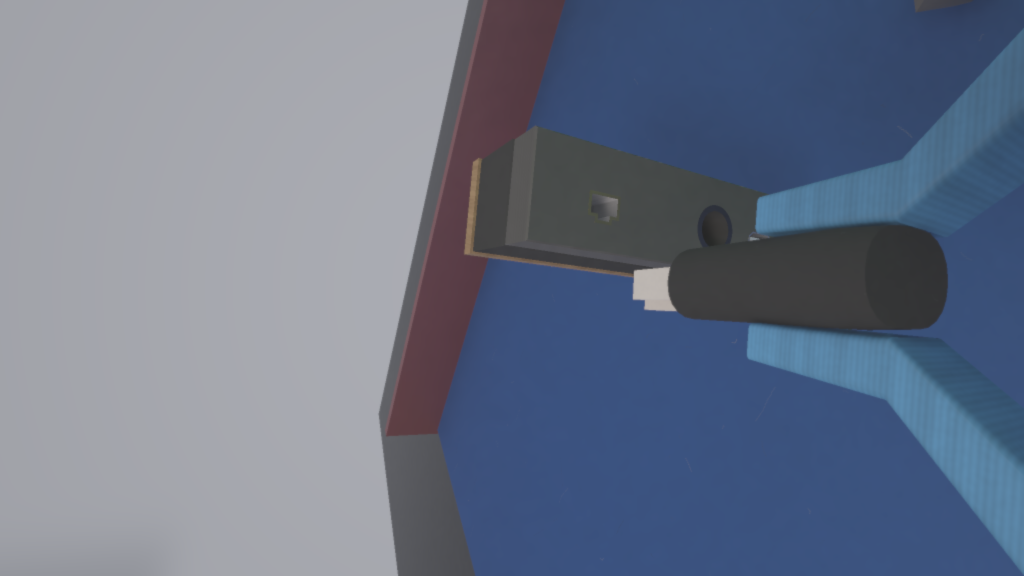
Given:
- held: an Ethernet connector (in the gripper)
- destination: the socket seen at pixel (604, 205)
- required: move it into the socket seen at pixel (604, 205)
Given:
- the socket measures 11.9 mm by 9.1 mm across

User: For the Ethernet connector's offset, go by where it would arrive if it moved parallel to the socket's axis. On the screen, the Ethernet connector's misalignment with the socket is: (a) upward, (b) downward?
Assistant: (b) downward
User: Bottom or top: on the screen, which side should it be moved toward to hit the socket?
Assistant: top
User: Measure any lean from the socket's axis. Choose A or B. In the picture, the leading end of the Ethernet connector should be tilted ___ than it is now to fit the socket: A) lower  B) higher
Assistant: B
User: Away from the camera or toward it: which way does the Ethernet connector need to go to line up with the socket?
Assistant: away
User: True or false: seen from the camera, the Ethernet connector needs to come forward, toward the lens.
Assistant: False
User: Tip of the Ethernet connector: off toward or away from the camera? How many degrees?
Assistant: Away, 5°
